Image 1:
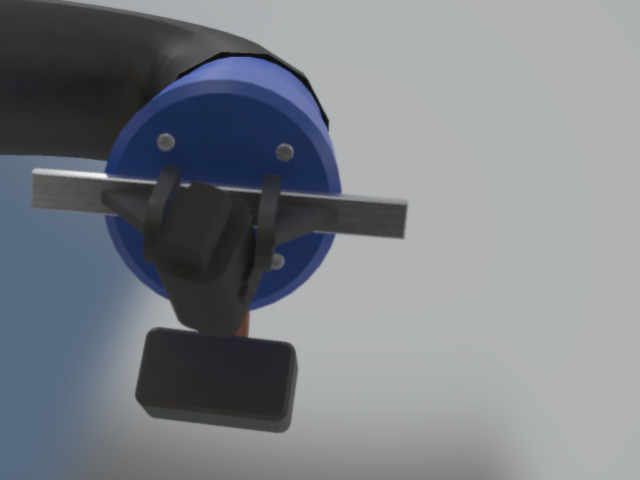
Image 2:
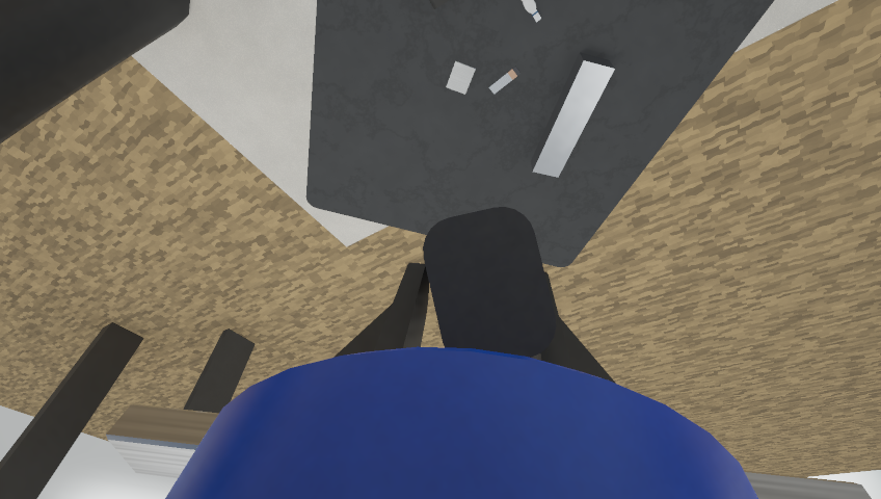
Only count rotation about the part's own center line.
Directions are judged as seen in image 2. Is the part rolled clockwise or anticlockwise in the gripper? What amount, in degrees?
anticlockwise, 17°
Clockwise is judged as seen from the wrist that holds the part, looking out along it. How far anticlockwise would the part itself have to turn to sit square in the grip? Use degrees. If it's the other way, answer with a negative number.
-17
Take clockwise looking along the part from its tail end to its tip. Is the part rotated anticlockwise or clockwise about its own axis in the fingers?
anticlockwise
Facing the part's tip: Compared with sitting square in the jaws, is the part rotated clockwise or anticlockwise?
clockwise
